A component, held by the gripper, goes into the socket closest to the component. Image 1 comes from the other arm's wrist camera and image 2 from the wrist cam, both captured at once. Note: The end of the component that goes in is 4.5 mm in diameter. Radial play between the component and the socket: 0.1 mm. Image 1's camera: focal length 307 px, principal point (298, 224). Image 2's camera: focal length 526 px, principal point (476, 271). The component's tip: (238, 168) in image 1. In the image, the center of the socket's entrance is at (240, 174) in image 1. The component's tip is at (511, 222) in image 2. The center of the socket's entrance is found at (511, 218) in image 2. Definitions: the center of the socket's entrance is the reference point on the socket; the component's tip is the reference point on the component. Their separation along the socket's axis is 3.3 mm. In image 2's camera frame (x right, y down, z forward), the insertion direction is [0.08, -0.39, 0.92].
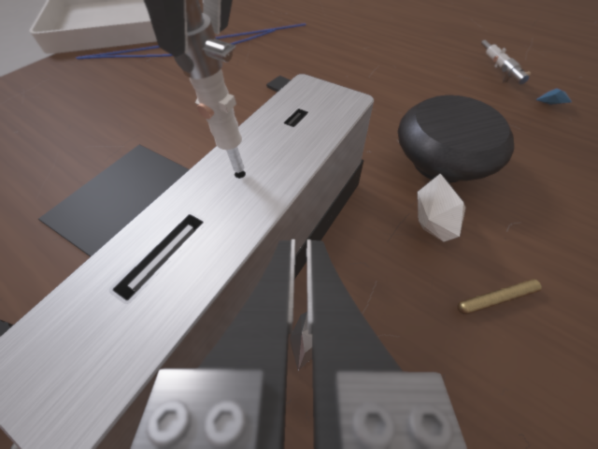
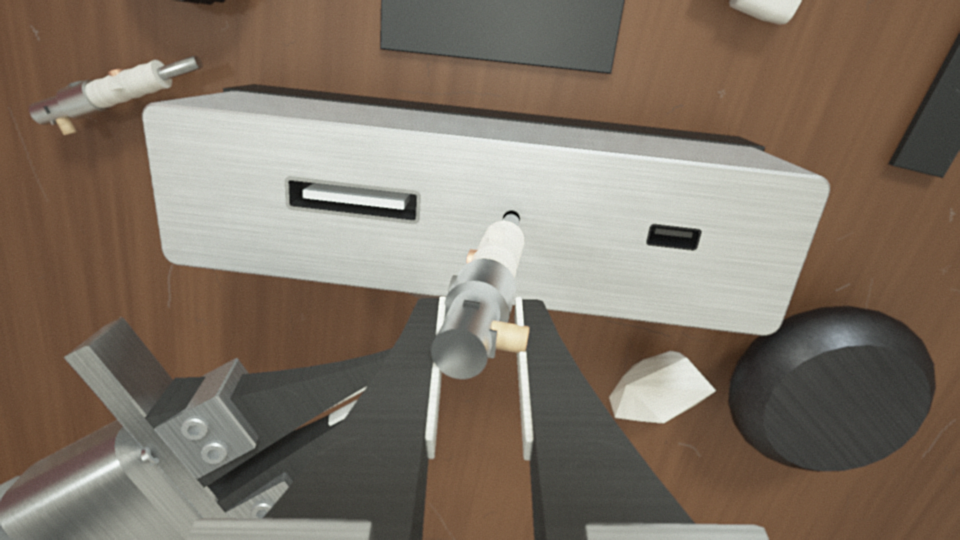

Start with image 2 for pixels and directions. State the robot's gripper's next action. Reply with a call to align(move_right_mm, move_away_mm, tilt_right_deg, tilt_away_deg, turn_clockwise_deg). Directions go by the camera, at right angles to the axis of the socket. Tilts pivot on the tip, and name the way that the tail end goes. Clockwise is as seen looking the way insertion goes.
align(0.0, -0.1, 5, 1, 0)
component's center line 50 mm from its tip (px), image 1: (193, 38)
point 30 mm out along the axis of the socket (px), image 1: (224, 108)
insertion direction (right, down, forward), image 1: [0.01, 0.57, 0.82]
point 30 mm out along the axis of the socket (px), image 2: (508, 259)
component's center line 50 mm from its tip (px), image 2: (479, 303)
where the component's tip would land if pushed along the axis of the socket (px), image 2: (511, 218)
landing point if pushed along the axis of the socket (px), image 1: (240, 174)
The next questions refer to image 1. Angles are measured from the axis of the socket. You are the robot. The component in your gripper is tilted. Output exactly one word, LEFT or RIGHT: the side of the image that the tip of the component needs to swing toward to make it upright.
LEFT
